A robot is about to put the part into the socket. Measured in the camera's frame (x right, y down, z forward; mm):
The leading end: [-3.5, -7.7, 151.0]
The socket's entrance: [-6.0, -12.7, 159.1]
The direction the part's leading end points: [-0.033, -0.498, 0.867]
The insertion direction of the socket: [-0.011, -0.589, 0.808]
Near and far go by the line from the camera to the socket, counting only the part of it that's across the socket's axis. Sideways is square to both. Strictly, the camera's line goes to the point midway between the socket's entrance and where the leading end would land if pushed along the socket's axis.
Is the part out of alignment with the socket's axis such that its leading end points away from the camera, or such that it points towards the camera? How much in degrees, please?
Away, 6 deg
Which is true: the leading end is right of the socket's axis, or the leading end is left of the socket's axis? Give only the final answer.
Right
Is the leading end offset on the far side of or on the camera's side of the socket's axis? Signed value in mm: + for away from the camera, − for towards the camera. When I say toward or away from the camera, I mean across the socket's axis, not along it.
-1
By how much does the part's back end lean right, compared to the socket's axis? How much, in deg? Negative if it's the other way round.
1
